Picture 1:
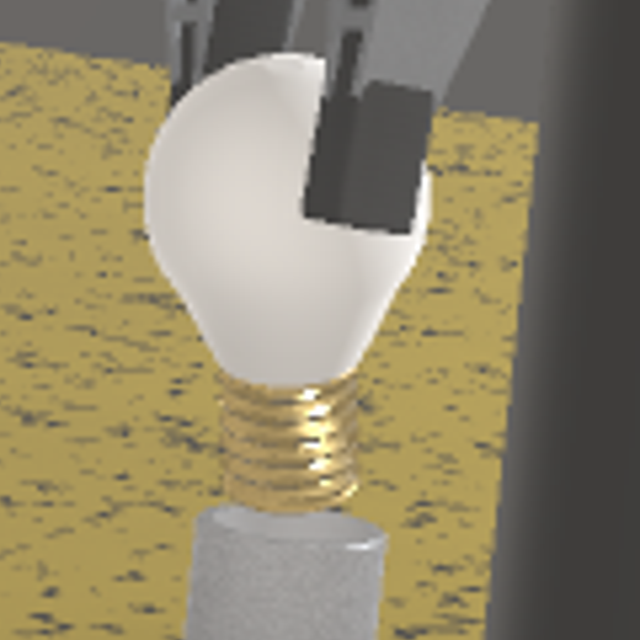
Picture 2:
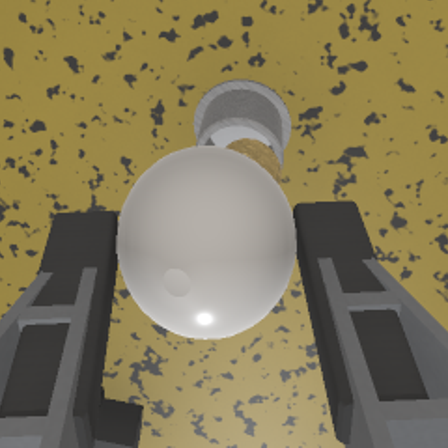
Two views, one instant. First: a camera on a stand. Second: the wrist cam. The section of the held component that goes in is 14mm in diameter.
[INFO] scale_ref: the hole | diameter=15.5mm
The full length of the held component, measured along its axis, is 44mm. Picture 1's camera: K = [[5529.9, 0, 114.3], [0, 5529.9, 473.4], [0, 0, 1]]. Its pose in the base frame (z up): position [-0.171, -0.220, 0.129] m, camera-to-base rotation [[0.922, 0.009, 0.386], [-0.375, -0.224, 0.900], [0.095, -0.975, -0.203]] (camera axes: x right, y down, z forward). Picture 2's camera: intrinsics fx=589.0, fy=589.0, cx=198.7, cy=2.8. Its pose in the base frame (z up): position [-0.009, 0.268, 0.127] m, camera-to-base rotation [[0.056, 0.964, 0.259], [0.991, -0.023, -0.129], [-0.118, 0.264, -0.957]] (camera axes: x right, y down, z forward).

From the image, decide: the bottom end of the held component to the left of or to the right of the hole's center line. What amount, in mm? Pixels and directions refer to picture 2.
2 mm right
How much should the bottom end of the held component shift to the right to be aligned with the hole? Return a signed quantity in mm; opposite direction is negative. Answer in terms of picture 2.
-2
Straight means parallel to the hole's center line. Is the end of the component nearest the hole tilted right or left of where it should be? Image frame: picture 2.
right
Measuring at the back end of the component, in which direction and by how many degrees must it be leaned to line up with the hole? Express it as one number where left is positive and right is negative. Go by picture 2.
-11°
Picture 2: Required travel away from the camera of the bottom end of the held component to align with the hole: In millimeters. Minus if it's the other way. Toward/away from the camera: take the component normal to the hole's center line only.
0
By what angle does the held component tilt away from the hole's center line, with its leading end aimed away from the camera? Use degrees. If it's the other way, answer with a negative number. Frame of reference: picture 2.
11
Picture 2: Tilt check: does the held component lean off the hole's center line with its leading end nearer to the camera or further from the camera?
further
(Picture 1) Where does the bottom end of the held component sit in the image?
(290, 486)
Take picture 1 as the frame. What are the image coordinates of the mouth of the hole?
(291, 524)
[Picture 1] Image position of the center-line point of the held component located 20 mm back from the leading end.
(287, 299)
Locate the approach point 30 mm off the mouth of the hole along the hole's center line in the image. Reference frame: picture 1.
(323, 222)
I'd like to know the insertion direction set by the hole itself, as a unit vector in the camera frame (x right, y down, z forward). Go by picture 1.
[-0.09, 0.97, 0.20]
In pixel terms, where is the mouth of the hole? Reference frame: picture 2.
(238, 159)
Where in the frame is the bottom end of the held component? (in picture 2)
(249, 170)
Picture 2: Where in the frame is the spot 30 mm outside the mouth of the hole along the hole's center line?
(228, 255)
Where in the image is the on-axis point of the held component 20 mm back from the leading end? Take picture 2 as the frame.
(224, 209)
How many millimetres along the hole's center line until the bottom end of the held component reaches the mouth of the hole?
3 mm
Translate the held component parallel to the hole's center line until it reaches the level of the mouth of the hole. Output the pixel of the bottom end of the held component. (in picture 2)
(250, 162)
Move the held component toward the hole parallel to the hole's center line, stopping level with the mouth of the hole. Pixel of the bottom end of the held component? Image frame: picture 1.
(287, 518)
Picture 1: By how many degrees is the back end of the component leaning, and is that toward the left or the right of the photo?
6°, toward the left.
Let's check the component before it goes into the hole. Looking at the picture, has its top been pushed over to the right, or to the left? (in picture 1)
Left
